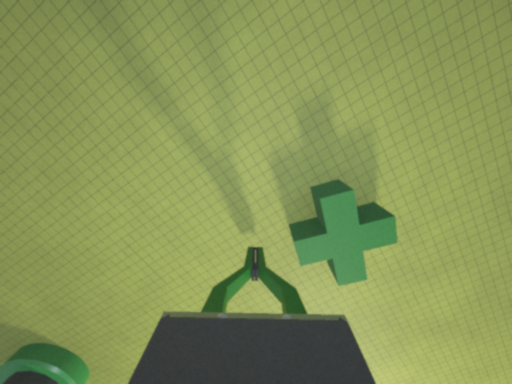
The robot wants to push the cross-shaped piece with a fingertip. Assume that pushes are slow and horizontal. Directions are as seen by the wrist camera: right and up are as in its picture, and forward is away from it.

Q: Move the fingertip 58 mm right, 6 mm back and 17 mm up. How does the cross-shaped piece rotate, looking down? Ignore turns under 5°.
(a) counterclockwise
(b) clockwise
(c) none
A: c

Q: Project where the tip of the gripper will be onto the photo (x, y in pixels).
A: [321, 234]

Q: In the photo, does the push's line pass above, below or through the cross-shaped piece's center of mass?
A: Through it

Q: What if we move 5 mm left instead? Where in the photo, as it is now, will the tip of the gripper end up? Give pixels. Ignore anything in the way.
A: [249, 251]

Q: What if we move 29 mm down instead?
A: [255, 283]

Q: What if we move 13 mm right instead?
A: [269, 251]
